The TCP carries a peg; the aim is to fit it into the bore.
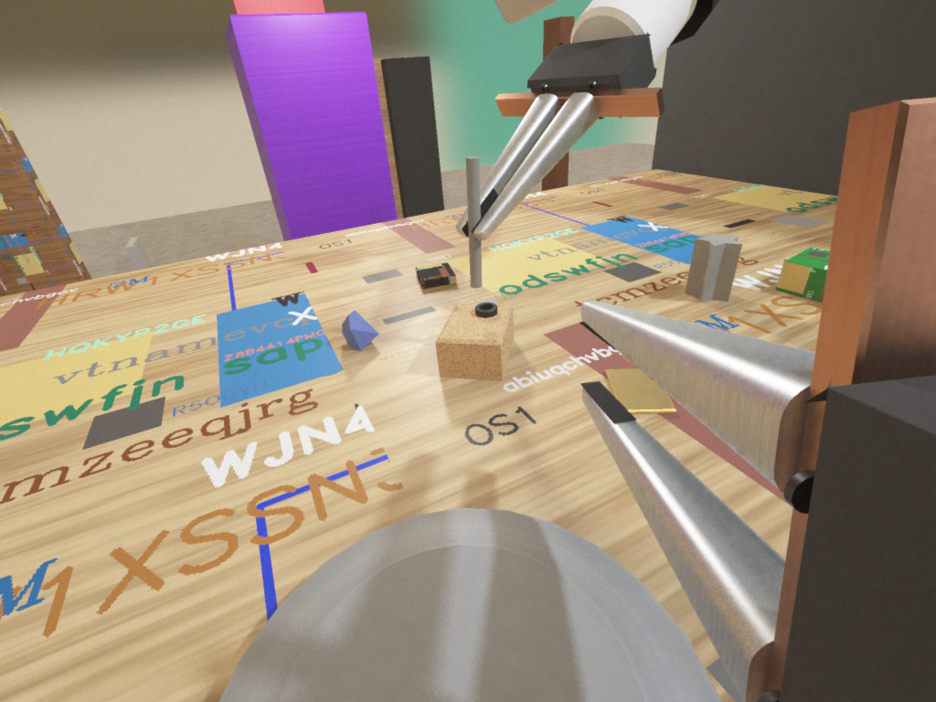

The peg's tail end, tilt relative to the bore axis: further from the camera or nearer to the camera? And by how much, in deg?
1° further

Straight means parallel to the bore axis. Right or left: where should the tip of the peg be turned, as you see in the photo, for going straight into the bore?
right

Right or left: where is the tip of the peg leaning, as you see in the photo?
left

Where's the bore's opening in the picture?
(486, 306)

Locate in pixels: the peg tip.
(476, 286)

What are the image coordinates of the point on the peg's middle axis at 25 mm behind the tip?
(475, 244)

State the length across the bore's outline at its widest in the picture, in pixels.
14

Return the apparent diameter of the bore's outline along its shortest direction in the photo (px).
6

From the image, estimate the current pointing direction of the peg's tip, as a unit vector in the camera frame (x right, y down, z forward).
[0.04, 0.87, 0.49]

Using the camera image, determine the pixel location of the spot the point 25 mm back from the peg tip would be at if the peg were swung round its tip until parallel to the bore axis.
(473, 244)

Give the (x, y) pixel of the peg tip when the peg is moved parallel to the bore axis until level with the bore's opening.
(477, 305)
